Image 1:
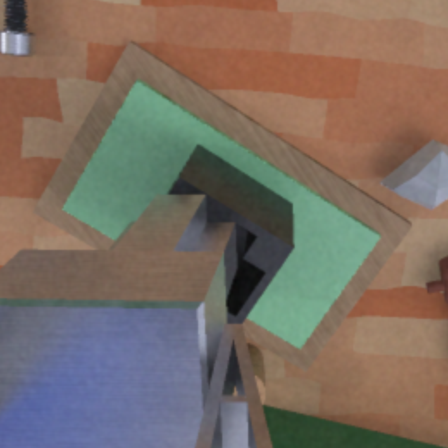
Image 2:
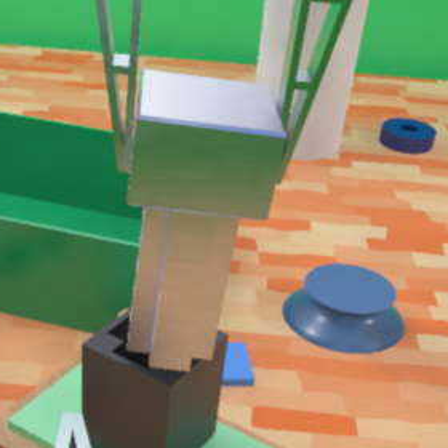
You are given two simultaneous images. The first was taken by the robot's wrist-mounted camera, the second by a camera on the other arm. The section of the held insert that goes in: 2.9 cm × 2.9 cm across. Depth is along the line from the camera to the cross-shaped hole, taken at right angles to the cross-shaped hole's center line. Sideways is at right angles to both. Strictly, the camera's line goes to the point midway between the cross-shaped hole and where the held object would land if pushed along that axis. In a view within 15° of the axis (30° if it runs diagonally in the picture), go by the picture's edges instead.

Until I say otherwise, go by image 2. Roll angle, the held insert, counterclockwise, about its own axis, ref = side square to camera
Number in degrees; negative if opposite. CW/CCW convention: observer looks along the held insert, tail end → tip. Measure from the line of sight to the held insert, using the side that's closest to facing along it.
+5

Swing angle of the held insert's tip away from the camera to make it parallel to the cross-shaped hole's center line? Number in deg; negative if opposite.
+2

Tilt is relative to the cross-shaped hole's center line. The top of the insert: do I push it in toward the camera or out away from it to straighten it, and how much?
In toward the camera, 2 degrees

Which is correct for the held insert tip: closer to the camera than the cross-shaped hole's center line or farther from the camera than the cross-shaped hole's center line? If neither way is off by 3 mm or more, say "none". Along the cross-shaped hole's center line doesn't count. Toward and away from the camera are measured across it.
closer

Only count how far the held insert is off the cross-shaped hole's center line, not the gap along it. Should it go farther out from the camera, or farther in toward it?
Farther out from the camera, 7.7 mm.

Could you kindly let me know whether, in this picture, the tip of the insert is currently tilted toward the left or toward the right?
The tip is tilted toward the left.

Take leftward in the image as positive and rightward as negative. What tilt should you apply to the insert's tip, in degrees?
-4°

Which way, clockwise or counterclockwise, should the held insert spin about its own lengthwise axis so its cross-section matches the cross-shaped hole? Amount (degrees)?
34° clockwise
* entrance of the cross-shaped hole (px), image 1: [203, 266]
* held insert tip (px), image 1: [184, 244]
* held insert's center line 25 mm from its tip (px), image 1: [165, 278]
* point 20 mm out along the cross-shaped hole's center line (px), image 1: [195, 291]
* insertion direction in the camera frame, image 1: [-0.03, -0.34, 0.94]
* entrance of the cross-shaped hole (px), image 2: [156, 339]
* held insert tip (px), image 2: [169, 344]
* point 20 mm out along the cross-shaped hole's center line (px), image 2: [159, 292]
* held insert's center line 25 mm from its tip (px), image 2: [179, 282]
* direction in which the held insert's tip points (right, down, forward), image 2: [-0.12, 0.80, 0.59]
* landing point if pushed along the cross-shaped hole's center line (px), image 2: [168, 353]
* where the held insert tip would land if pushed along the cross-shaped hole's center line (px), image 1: [186, 240]

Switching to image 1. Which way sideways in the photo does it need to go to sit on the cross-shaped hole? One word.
right

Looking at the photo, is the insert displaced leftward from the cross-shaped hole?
Yes
